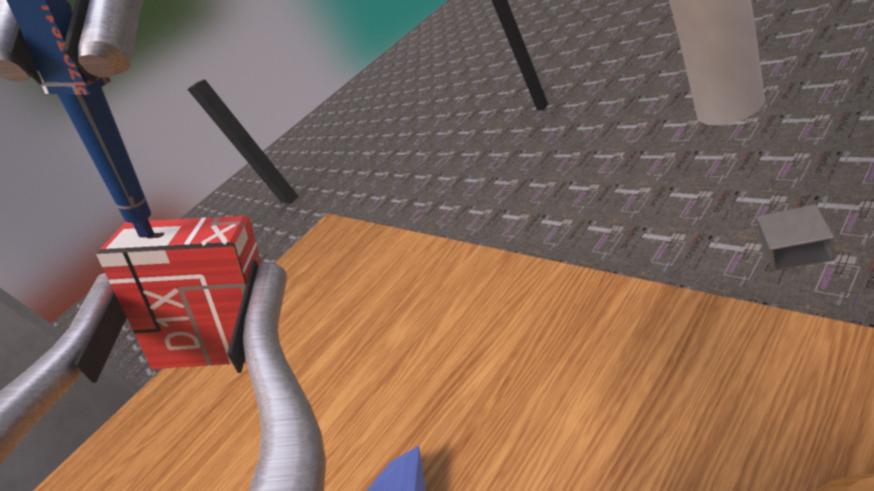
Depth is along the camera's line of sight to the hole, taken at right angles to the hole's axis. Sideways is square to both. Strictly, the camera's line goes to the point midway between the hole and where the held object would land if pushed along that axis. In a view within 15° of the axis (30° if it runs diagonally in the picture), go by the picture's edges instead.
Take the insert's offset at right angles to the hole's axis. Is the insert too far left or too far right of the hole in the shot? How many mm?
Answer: Left, 2 mm
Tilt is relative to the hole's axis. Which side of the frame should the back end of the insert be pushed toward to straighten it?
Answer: Right
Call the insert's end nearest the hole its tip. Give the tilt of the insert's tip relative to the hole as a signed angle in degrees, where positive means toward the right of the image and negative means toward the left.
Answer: +2°
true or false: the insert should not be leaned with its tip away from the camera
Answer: true
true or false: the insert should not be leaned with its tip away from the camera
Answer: true
